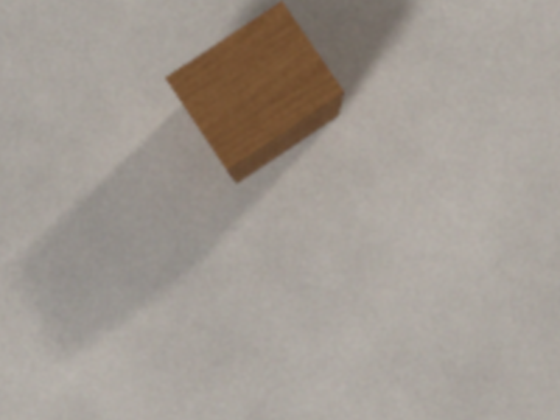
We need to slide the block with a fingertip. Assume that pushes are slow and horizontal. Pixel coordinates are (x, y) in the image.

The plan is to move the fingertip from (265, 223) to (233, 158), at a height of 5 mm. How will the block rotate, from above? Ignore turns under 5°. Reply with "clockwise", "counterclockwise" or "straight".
clockwise
